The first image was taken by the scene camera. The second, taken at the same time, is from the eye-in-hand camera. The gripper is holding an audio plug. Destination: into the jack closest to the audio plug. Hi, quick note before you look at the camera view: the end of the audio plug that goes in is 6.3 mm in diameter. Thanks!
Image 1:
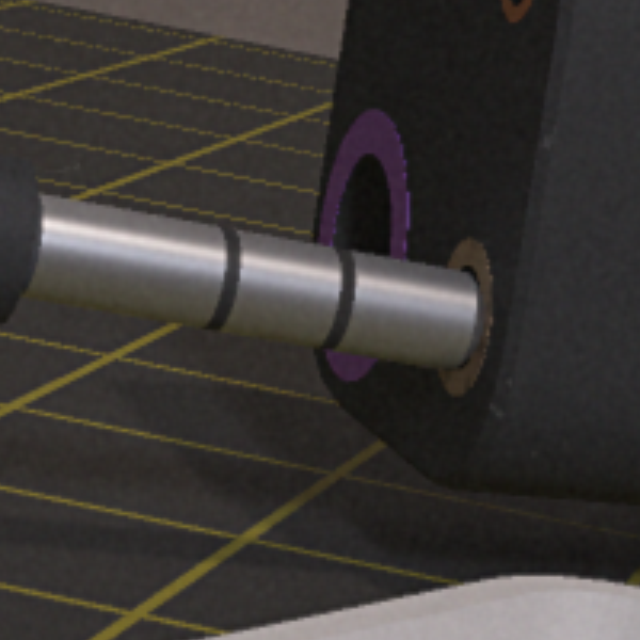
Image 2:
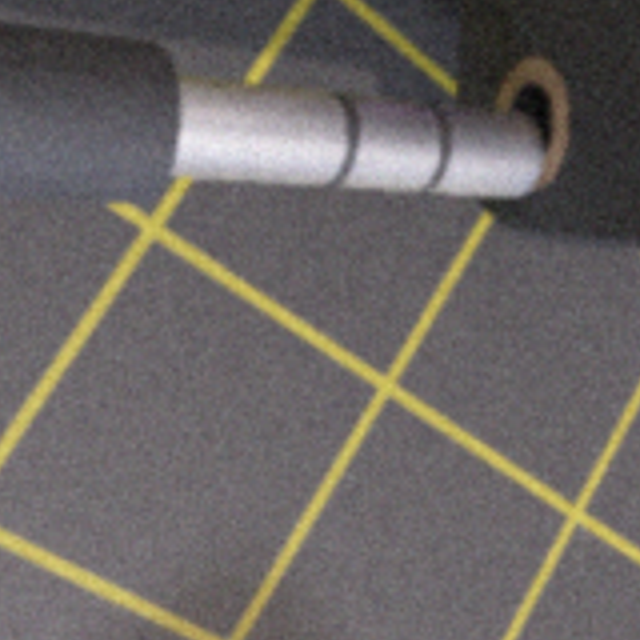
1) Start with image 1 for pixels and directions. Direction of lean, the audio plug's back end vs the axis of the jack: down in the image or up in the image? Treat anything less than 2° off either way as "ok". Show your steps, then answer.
Tip at [471, 324]
20 mm back along its center line: [169, 270]
If it were straight, that would be at [165, 294]
The difference has a component of 24.0 px up in the image
At about 16.33 px/mm, that's 24.0 / 16.33 = 1.5 mm
Its back end leans asin(1.5 / 20) = 4° that way, so its tip points down in the image
Final answer: Up

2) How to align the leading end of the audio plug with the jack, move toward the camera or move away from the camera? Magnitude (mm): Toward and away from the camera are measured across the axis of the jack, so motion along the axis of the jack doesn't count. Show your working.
Image 1: tip at [471, 324], jack at [463, 317]
Image 2: tip at [524, 155], jack at [529, 124]
Let g be the gap along the axis, d the offset away from image 1's camera, and s the offset downward in image 1
s ≈ 0.4 mm
In image 1 it looks -0.5 mm out along the axis: 0.94 g + 0.34 d = -0.5
In image 2 it looks 2.4 mm across the axis (down is positive): -0.97 d + 0.23 s = 2.4
Solving: g = 0.3 mm, d = -2.4 mm
Final answer: Away, 2.4 mm

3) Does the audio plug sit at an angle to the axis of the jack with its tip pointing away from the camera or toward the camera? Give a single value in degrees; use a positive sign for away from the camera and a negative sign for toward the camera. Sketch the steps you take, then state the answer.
Tip at [471, 324]
20 mm back along its center line: [169, 270]
If it were straight, that would be at [165, 294]
The difference has a component of 0.7 px toward the camera
At about 4.53 px/mm, that's 0.7 / 4.53 = 0.2 mm
Its back end leans asin(0.2 / 20) = 1° that way, so its tip points away from the camera
Final answer: 1
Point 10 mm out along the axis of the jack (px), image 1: [314, 302]
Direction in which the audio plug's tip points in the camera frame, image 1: [0.91, 0.14, 0.40]
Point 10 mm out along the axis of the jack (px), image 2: [414, 113]
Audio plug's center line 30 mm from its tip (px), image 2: [143, 122]
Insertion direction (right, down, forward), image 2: [0.76, 0.03, 0.64]
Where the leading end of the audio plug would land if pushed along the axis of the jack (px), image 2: [528, 156]
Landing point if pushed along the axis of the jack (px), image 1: [475, 324]

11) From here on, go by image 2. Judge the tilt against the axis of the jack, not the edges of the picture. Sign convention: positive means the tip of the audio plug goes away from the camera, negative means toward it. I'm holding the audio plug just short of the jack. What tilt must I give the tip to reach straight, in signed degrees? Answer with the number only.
-4

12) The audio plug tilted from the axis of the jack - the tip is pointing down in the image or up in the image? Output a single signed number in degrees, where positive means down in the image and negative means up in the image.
0

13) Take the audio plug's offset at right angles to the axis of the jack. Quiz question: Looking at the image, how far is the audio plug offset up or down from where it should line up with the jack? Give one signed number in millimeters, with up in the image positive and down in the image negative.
-2.4 mm

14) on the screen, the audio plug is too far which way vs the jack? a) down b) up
a
